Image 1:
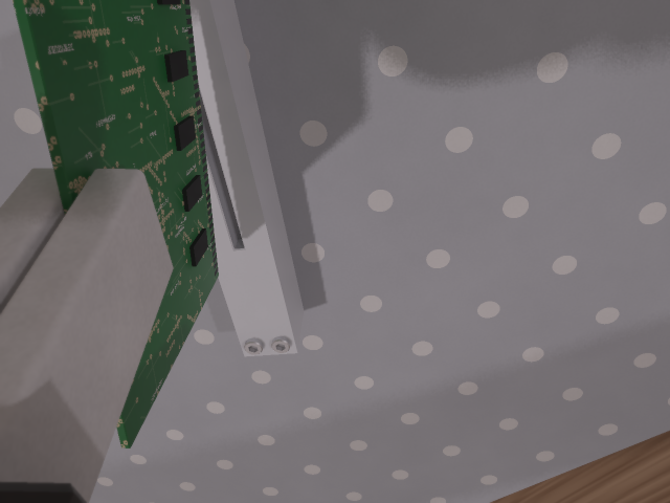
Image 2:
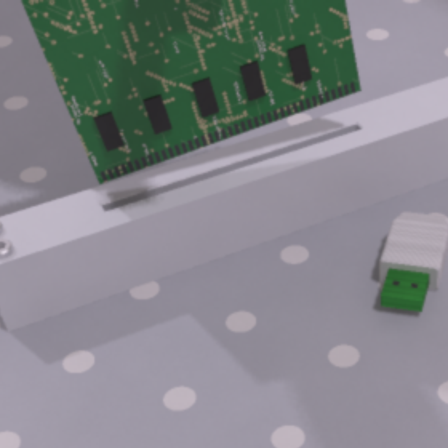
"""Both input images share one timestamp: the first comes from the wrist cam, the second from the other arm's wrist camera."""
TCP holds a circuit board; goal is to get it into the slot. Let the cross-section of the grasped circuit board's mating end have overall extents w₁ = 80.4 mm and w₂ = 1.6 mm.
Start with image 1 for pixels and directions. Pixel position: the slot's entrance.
(202, 122)
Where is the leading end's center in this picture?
(201, 135)
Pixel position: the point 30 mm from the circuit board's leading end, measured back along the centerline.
(159, 170)
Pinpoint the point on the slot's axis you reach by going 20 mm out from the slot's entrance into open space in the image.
(179, 152)
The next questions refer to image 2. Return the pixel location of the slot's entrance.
(236, 164)
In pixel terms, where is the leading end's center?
(232, 135)
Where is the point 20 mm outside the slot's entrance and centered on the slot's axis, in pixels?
(229, 105)
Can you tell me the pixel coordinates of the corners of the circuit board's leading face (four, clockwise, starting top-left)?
(104, 179), (353, 90), (355, 93), (105, 182)
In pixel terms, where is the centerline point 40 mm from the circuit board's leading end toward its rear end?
(195, 10)
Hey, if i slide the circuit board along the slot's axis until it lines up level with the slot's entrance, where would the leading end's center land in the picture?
(235, 161)
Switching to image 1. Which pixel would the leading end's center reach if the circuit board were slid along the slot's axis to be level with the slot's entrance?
(209, 122)
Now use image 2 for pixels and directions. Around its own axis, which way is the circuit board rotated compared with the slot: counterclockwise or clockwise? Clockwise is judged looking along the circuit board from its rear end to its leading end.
clockwise
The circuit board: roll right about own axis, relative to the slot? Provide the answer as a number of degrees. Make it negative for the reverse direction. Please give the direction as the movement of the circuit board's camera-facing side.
-8
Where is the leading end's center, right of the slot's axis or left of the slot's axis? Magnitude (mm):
left, 0.4 mm
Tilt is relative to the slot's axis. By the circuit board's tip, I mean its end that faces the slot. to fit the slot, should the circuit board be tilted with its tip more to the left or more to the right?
left
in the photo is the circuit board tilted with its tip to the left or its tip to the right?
right
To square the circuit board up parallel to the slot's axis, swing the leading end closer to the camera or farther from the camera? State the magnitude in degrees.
closer, 2 deg
